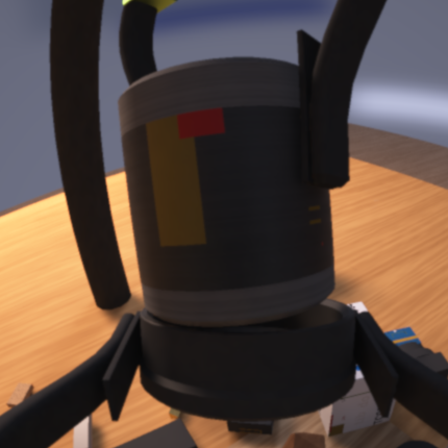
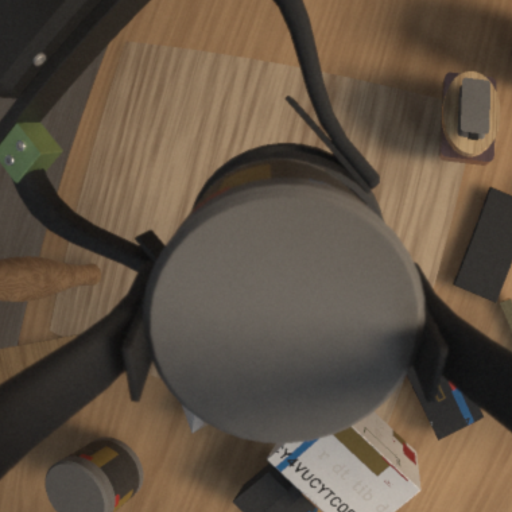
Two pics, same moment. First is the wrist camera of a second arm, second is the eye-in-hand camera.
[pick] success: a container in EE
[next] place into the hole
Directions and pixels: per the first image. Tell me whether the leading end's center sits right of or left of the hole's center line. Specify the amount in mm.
Left, 2 mm

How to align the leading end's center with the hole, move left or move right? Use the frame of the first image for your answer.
Right

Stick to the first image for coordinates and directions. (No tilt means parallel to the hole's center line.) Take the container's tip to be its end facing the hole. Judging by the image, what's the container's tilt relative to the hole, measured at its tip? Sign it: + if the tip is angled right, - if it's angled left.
5°

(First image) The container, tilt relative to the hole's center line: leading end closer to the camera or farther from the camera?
Farther

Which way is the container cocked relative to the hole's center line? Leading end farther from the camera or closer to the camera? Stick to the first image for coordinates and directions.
Farther

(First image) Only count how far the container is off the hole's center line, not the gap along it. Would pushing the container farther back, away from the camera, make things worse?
No

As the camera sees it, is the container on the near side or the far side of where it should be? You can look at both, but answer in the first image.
the near side
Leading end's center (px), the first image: (239, 295)
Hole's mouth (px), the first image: (247, 307)
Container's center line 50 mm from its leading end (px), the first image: (222, 131)
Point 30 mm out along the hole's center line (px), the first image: (247, 215)
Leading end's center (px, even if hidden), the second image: (278, 249)
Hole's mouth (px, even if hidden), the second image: (288, 264)
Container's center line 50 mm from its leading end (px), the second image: (283, 307)
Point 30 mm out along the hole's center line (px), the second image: (292, 309)
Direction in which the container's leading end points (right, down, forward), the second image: [0.04, -0.24, 0.97]
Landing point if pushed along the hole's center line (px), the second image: (277, 242)
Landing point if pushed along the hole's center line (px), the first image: (239, 312)

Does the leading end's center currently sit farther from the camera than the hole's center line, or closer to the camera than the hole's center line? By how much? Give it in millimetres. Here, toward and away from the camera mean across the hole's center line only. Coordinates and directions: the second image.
Closer, 8 mm

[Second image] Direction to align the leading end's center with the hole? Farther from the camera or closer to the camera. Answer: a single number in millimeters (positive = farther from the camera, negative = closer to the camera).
8

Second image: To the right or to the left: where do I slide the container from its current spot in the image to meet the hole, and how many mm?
To the right, 3 mm
